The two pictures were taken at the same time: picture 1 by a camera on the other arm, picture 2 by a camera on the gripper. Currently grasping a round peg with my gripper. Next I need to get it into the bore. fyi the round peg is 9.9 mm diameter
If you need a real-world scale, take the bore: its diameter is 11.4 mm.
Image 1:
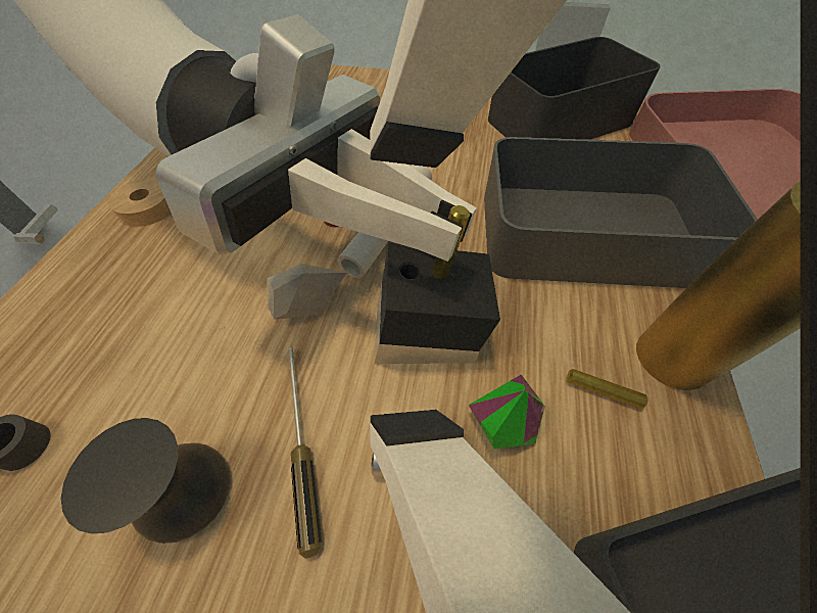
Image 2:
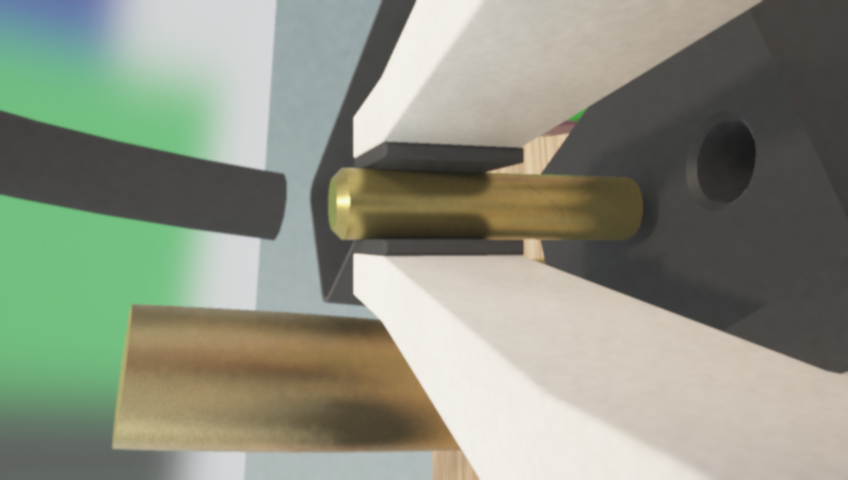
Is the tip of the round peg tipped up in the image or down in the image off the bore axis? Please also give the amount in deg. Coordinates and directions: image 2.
2.2° up
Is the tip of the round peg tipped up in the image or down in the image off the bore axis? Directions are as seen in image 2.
up
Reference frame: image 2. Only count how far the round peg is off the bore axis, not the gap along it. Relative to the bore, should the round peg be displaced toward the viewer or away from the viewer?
Toward the viewer
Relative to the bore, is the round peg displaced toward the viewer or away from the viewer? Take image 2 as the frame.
Away from the viewer
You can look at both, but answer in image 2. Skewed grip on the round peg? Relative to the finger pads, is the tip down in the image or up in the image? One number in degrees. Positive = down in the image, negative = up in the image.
0.0
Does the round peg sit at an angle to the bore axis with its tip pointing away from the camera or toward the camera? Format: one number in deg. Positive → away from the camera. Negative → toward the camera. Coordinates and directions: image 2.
1.8
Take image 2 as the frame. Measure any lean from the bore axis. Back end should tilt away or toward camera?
away
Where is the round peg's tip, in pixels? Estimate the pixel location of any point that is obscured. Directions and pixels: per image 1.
[439, 274]
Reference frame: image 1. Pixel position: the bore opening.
[410, 270]
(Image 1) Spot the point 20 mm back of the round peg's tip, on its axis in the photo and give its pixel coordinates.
[447, 250]
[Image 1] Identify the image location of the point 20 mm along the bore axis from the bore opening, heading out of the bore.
[415, 247]
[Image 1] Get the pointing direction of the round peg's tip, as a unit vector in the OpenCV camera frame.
[-0.16, 0.60, 0.78]
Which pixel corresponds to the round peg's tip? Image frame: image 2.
[631, 208]
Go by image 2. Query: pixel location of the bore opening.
[718, 161]
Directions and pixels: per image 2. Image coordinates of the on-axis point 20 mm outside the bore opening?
[586, 149]
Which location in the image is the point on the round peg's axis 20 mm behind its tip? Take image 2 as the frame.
[515, 206]
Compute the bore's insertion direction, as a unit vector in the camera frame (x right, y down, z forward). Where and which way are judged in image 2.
[0.96, 0.04, 0.27]
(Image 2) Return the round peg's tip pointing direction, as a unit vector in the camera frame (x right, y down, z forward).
[0.95, 0.00, 0.30]
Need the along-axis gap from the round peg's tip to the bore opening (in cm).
0.24
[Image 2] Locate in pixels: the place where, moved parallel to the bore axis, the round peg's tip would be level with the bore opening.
[644, 209]
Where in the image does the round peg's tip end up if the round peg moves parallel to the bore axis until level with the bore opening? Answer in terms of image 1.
[438, 277]
